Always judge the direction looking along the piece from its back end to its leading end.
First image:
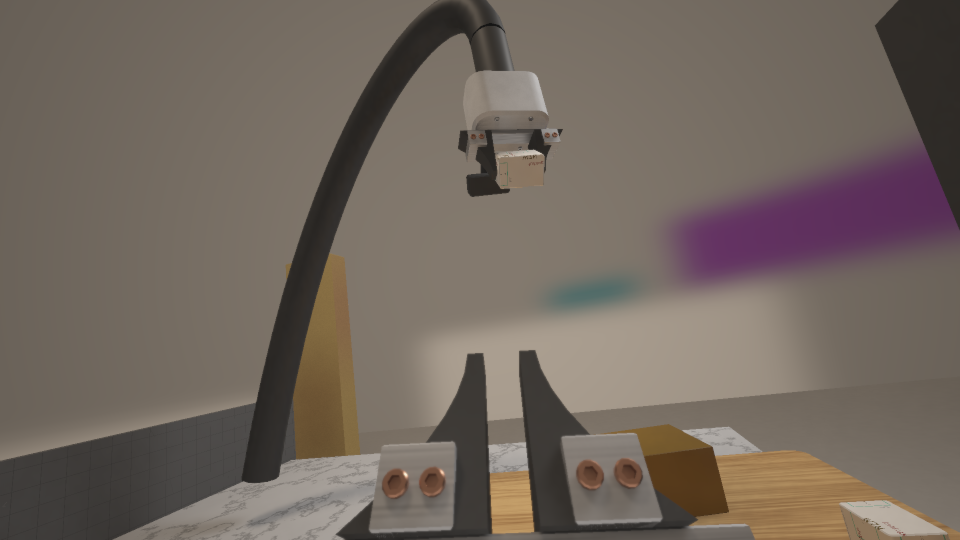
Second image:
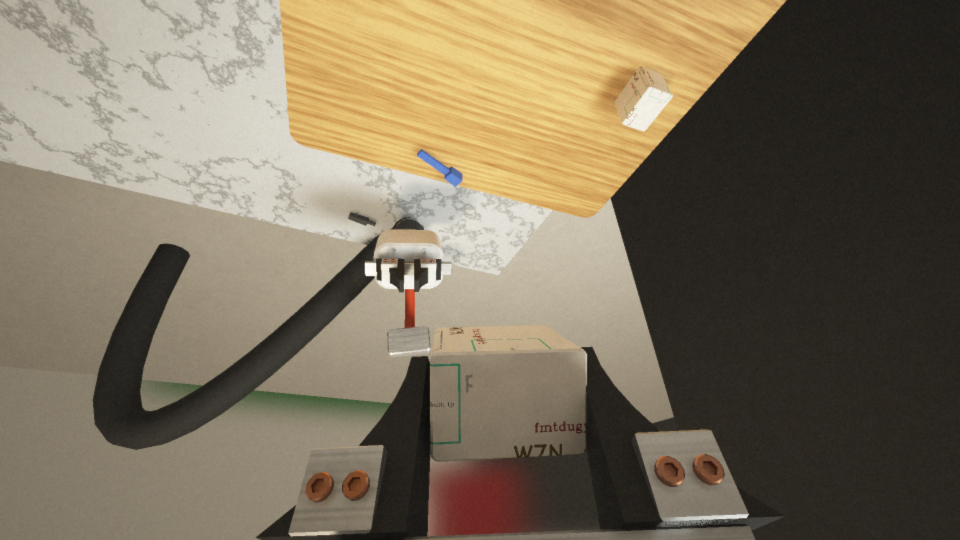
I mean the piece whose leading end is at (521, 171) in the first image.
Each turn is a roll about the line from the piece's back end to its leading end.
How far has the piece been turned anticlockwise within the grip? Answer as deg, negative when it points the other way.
-3
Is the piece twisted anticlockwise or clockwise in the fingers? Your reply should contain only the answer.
clockwise
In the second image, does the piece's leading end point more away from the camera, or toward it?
away
